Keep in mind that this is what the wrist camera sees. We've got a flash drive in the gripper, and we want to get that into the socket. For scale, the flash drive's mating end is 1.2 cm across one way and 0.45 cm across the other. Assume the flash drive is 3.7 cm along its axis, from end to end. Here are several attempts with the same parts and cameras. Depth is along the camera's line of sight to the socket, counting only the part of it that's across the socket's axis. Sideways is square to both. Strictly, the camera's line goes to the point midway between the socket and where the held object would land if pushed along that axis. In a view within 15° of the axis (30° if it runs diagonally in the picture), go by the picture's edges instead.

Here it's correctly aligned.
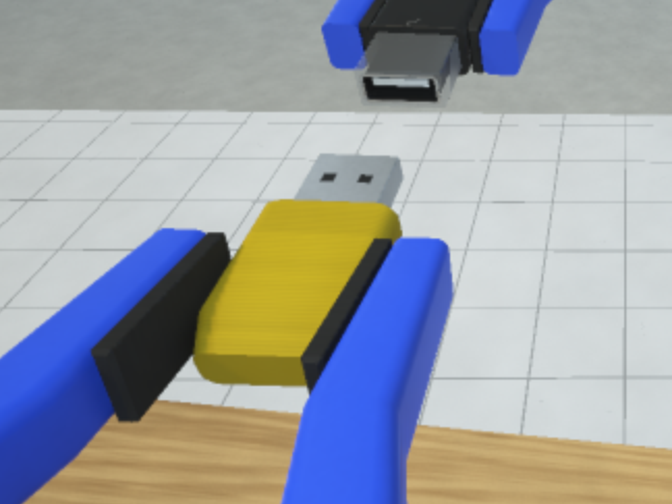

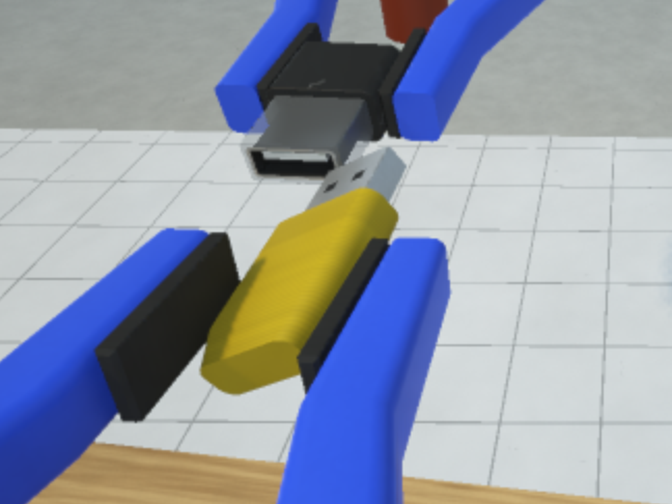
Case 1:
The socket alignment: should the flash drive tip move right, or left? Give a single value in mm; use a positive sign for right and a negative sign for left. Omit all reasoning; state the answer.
-9.4
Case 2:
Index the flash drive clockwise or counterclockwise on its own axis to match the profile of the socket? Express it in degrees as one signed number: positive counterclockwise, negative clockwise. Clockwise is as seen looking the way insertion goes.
-29
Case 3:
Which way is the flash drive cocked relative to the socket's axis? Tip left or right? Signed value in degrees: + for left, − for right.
-1
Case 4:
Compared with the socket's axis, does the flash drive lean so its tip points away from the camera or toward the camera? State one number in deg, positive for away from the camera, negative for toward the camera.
0
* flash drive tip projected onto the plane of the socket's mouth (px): (368, 167)

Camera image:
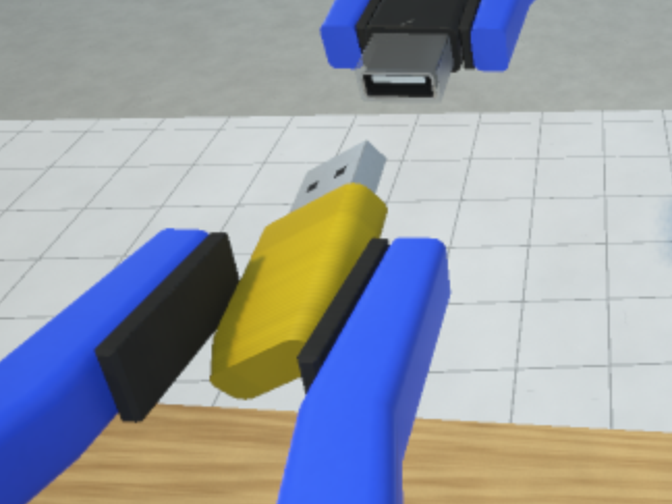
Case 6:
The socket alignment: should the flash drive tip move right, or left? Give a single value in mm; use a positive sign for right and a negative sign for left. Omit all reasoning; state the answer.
2.4
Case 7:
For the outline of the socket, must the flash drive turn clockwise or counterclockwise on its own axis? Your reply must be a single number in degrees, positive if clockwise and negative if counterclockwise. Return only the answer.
31
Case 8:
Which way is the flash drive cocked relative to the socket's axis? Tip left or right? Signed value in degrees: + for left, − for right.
2
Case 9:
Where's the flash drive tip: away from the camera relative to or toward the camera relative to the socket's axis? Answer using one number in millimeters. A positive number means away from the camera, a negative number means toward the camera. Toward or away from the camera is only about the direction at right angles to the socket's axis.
-3.9
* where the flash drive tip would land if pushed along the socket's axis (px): (392, 64)

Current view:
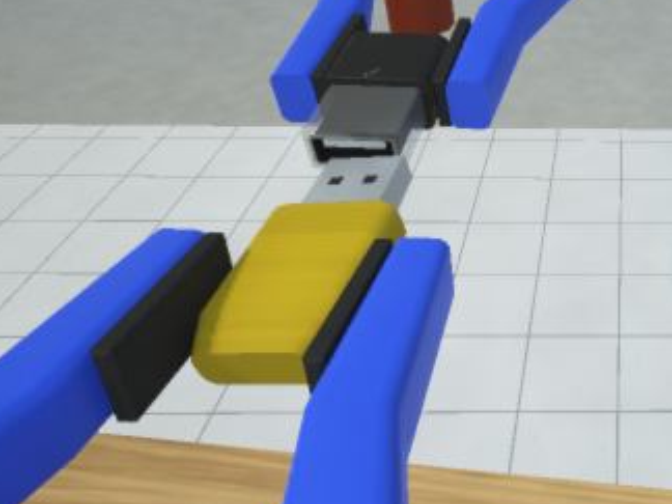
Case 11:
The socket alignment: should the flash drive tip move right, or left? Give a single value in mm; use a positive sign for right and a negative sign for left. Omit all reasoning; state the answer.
-3.4
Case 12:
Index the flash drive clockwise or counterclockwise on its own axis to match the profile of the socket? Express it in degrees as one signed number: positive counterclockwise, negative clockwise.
-8
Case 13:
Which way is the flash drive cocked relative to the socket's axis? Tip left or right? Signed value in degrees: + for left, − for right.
-3
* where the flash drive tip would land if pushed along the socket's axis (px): (378, 154)

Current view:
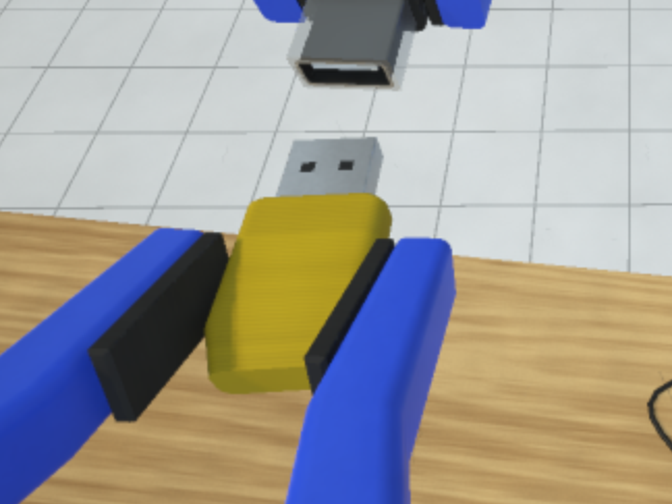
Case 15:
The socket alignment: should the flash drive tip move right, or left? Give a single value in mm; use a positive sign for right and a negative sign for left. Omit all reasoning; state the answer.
-2.1
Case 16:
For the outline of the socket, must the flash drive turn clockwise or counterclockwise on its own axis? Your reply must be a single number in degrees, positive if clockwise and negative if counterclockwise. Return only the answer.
0
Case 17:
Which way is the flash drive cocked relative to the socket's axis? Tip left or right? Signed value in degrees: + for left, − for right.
0
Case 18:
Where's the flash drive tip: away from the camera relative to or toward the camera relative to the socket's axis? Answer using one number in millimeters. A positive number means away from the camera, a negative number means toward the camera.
5.4
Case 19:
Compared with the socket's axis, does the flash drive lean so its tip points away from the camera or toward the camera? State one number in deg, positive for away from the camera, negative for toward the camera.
12
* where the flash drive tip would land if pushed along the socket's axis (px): (353, 97)

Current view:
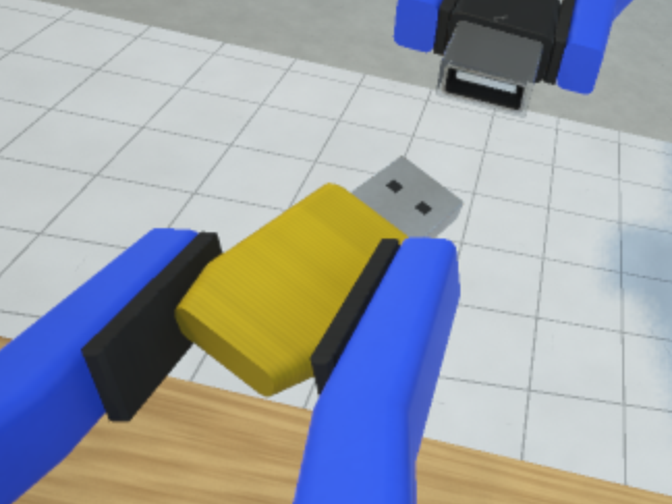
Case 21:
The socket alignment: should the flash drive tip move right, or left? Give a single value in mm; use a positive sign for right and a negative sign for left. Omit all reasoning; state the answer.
2.8
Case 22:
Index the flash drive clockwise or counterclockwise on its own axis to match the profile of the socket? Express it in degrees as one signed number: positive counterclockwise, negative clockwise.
10
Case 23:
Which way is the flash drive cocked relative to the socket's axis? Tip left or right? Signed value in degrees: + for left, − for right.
-24
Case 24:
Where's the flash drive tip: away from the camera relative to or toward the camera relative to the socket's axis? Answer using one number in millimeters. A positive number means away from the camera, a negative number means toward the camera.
9.6
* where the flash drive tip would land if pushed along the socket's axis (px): (452, 127)

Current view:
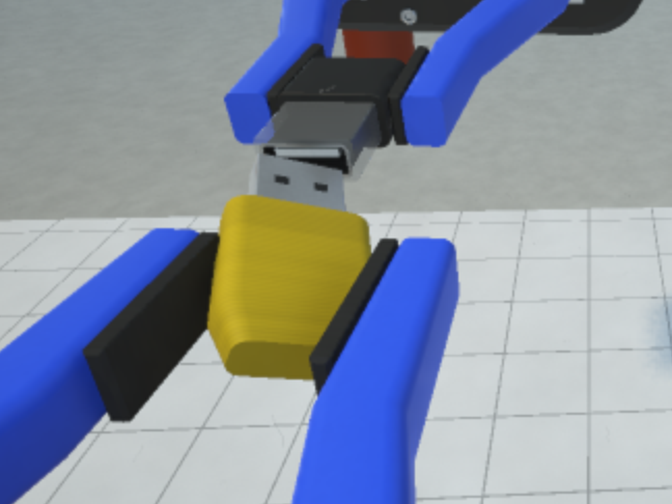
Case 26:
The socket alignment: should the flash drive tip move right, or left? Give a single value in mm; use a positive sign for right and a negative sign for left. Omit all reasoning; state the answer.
0.1
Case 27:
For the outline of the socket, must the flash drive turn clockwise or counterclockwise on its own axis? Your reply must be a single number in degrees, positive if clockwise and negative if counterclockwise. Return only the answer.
-28
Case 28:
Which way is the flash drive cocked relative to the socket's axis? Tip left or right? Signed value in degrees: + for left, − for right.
18
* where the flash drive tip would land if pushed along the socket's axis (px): (306, 160)

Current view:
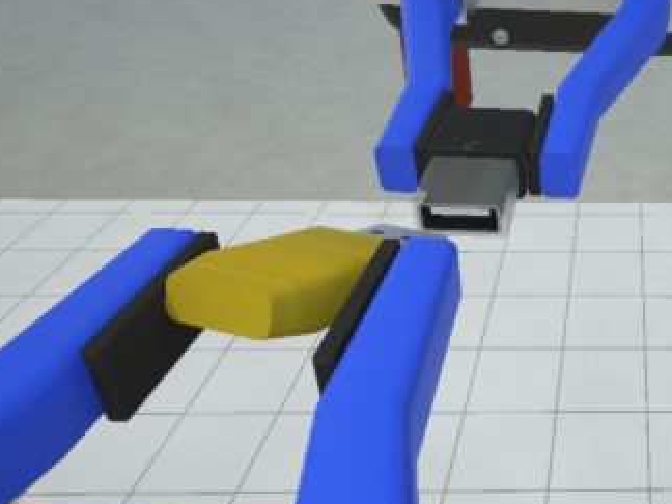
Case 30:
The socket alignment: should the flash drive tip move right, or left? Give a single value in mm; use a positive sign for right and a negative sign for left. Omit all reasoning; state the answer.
5.3
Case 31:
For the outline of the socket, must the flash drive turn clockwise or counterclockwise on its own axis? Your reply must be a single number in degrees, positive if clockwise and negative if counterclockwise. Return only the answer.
0
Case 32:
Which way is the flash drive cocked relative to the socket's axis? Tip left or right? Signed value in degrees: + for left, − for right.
-26
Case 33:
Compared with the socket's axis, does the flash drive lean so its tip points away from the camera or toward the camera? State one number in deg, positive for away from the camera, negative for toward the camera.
19
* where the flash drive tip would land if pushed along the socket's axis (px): (424, 218)
